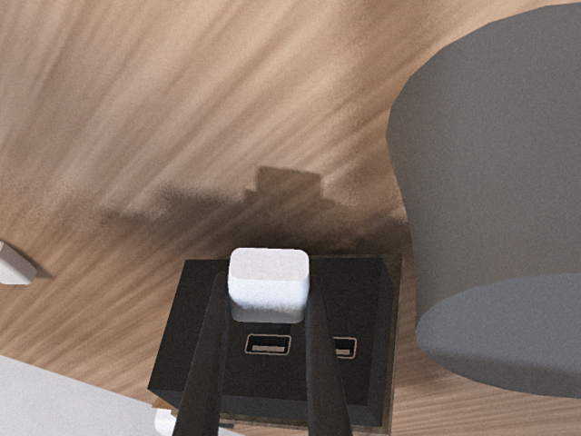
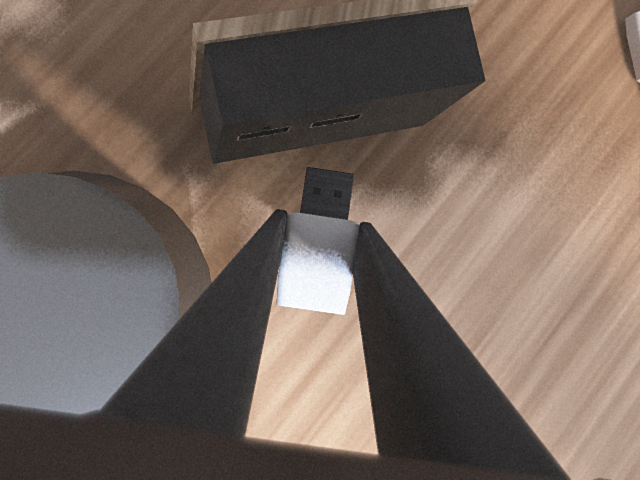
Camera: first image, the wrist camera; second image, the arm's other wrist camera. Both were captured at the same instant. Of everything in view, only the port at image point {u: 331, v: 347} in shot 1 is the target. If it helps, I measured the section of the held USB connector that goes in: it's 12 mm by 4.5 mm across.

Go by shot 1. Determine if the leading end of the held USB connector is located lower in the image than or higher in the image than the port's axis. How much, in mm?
Higher, 3 mm
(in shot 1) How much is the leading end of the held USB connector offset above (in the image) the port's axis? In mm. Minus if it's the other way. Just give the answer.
3
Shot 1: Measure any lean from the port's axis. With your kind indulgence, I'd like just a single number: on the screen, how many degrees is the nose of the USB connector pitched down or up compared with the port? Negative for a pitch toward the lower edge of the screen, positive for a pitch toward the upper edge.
+3°
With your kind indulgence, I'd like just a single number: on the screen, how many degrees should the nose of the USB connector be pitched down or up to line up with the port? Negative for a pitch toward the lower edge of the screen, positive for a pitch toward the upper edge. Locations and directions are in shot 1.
-3°
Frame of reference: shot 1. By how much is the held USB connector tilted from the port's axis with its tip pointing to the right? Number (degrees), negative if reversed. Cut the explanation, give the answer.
-21
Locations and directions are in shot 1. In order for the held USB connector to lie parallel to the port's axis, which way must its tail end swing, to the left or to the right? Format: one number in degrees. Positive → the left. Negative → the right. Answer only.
21
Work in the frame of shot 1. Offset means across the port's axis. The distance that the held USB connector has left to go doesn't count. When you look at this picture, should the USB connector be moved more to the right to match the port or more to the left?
right
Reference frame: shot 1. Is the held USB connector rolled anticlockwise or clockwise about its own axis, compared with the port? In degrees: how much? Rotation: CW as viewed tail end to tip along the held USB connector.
Anticlockwise, 9°
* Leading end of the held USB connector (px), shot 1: (267, 326)
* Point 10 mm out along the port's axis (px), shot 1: (321, 332)
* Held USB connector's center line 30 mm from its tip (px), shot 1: (269, 274)
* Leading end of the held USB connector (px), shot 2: (330, 171)
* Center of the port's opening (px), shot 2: (263, 133)
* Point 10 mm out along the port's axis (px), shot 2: (272, 172)
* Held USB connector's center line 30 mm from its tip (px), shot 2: (313, 290)
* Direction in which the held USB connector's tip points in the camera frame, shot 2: [0.14, -0.98, 0.11]
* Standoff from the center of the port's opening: 12 mm
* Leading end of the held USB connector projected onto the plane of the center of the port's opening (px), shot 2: (319, 123)
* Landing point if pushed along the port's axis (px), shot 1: (282, 344)
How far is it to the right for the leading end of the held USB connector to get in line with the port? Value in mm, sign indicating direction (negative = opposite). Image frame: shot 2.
-14
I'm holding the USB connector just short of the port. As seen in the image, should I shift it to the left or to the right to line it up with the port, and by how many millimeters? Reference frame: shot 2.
To the left, 14 mm
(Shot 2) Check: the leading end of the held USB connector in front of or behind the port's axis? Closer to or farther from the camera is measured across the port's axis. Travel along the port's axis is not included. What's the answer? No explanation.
Behind
